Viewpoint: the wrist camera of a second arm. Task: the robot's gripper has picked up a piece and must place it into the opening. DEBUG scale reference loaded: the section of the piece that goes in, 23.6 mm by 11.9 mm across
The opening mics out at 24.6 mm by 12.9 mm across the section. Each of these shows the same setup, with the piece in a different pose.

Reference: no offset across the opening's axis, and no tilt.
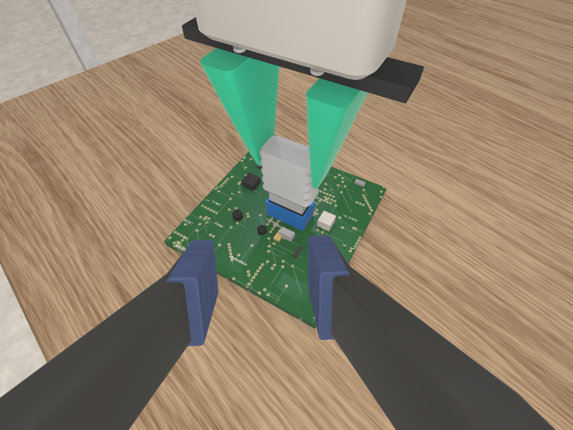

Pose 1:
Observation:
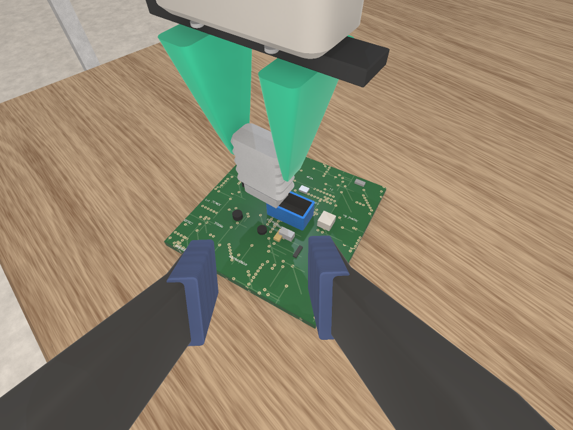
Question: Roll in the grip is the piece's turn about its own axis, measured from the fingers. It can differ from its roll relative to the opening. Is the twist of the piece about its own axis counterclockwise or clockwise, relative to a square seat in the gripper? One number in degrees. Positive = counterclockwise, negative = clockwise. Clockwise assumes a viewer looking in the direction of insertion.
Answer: 0
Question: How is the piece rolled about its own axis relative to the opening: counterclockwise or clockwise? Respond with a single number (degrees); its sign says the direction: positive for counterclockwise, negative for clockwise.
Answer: -5
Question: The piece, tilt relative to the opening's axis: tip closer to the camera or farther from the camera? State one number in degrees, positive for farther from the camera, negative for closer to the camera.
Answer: 0
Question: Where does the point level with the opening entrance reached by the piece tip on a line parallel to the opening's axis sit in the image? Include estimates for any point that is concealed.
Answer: [267, 204]
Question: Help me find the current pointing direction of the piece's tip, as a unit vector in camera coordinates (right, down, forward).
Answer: [0.01, 0.60, 0.80]

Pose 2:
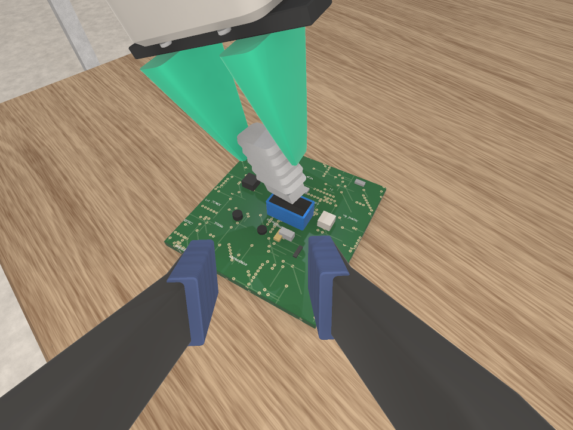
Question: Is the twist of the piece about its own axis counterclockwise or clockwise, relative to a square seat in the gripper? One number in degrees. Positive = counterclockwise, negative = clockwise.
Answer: -18
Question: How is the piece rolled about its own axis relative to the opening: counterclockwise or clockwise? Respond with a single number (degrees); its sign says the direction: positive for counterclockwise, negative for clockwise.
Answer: -17
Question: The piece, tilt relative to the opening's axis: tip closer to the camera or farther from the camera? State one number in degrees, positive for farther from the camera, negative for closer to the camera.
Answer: -7
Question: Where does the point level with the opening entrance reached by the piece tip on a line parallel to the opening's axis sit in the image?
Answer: [286, 202]
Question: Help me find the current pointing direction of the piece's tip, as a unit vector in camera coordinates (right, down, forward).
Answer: [0.33, 0.66, 0.68]

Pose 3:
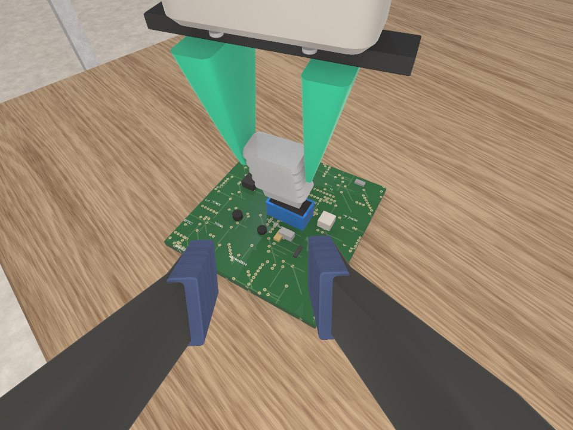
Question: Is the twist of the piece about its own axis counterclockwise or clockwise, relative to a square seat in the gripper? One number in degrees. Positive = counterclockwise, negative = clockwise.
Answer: -7
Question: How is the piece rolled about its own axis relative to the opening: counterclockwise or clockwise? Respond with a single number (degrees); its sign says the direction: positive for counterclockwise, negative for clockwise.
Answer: 1
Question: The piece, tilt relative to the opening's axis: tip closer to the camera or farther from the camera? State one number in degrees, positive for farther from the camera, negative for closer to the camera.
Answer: 8
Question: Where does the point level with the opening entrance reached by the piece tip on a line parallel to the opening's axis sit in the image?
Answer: [286, 206]
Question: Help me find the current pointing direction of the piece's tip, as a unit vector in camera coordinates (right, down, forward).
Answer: [0.15, 0.48, 0.87]

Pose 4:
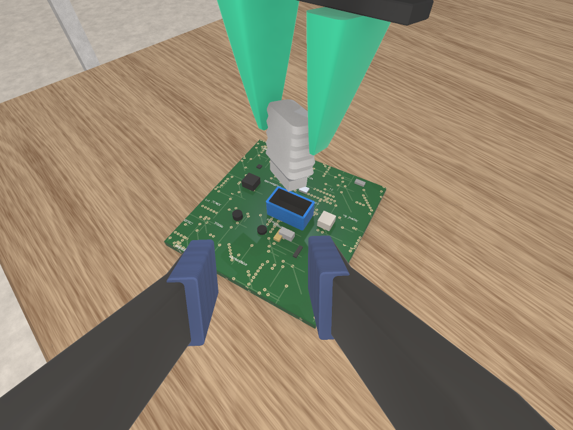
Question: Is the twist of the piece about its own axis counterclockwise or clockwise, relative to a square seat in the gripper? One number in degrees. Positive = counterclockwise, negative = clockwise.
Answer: -20
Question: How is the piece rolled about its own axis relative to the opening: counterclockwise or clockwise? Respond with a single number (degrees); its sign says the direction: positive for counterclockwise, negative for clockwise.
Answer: -32
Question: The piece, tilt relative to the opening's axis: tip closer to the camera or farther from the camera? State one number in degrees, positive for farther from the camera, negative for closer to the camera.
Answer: -10
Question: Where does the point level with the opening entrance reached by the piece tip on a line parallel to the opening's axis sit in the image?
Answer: [287, 197]
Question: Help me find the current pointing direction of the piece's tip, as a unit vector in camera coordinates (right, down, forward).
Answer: [-0.06, 0.73, 0.68]
